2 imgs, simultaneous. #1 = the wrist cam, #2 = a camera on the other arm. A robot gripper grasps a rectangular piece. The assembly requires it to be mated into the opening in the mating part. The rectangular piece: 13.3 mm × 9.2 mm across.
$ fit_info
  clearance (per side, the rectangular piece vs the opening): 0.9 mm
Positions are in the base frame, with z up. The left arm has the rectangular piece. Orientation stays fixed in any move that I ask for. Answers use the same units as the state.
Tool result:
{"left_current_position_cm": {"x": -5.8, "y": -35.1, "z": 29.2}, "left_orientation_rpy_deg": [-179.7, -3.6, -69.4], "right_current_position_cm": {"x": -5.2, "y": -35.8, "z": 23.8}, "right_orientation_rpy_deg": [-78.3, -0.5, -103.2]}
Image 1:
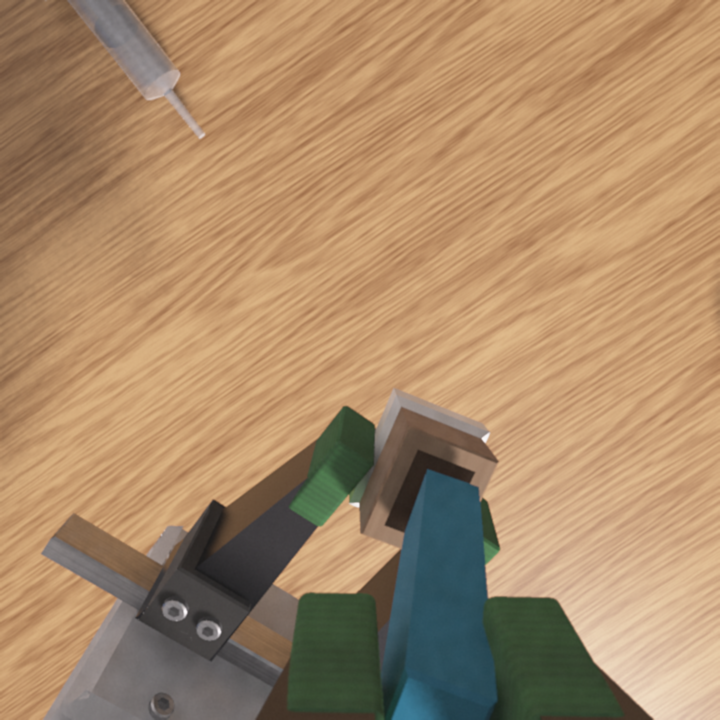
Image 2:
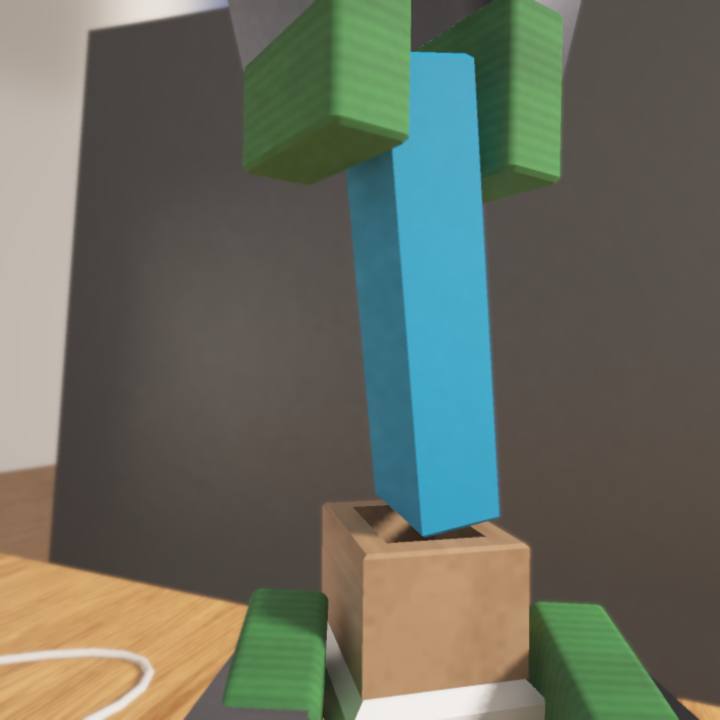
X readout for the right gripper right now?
-5.2
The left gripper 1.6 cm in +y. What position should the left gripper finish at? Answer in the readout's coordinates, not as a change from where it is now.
{"x": -5.8, "y": -33.5, "z": 29.2}
